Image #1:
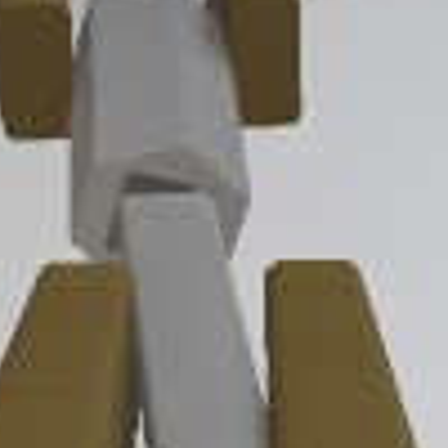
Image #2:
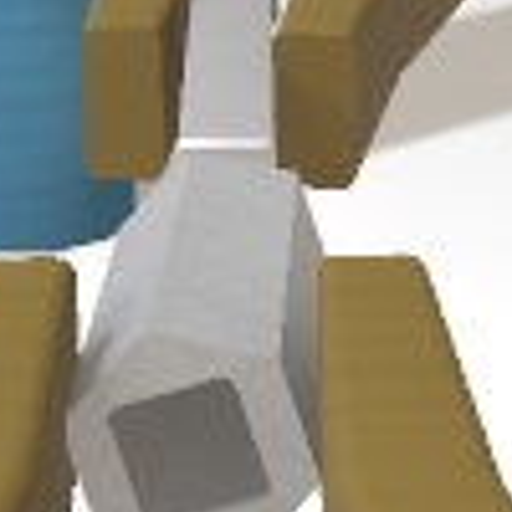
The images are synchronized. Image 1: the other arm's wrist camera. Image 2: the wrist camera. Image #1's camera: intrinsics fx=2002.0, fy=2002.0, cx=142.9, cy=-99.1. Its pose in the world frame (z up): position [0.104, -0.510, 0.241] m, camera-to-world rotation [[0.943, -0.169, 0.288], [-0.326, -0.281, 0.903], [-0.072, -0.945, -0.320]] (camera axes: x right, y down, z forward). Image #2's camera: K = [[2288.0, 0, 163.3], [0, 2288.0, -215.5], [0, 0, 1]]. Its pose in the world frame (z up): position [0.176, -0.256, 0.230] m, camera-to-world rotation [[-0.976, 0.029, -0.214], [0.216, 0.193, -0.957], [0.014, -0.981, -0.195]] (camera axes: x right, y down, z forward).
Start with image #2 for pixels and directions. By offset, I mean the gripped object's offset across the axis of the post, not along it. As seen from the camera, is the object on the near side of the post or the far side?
far
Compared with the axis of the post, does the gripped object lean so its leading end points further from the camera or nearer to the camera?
further
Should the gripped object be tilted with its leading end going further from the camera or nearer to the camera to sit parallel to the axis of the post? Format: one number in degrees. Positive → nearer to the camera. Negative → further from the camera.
6
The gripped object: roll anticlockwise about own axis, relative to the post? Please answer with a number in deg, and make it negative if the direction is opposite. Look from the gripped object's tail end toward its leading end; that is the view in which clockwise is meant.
18
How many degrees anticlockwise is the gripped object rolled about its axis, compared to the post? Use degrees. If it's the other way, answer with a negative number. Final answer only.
18
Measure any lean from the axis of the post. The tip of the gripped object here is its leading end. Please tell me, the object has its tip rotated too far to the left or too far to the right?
Too far to the right.
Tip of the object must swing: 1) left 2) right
1
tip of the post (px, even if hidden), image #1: [166, 232]
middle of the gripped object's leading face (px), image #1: [160, 220]
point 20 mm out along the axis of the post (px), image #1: [145, 124]
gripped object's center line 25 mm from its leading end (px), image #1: [149, 67]
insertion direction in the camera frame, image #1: [0.07, 0.27, -0.96]
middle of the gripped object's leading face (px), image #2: [226, 247]
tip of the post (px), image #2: [226, 187]
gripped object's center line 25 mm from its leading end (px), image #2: [196, 413]
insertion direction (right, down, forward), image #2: [0.04, -0.25, 0.97]
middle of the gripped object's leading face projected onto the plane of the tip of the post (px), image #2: [227, 210]
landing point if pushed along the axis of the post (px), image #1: [166, 254]
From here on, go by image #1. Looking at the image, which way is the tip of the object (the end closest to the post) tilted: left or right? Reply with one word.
left
